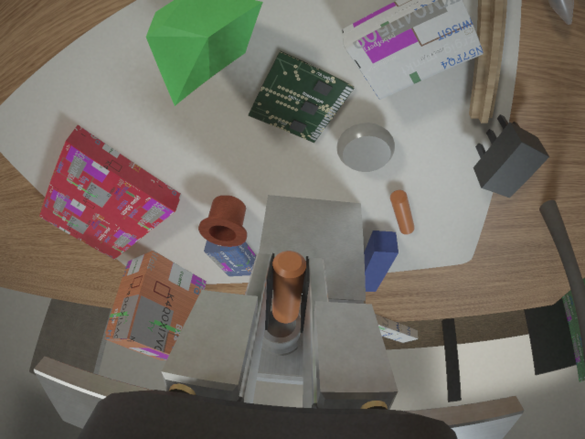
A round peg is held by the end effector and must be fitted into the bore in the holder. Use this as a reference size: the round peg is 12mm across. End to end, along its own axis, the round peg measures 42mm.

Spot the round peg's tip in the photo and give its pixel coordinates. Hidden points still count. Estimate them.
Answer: (285, 313)
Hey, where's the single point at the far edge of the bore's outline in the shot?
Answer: (281, 308)
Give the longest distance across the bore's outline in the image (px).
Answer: 31 px
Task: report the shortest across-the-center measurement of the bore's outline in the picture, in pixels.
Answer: 29 px
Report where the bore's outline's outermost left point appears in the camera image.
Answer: (264, 321)
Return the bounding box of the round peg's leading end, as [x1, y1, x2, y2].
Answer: [276, 305, 294, 321]
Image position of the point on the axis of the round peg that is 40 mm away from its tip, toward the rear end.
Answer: (289, 264)
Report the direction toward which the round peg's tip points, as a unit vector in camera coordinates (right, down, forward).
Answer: [-0.05, 0.67, 0.74]
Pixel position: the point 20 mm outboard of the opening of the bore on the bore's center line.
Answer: (280, 308)
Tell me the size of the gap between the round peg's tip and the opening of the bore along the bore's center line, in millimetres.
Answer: 5.5 mm
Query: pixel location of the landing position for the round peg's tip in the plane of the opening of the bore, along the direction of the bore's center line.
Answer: (285, 316)
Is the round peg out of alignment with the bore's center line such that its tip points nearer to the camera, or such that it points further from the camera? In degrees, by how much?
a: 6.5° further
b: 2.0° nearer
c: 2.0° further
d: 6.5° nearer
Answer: d
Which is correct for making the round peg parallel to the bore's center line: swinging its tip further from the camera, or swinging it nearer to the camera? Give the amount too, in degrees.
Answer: further, 6.5°
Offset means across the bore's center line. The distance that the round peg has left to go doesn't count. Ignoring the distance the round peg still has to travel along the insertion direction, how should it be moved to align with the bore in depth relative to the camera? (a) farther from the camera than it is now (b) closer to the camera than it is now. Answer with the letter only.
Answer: b
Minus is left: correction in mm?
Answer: -2.1 mm
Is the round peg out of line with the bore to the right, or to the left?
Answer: right
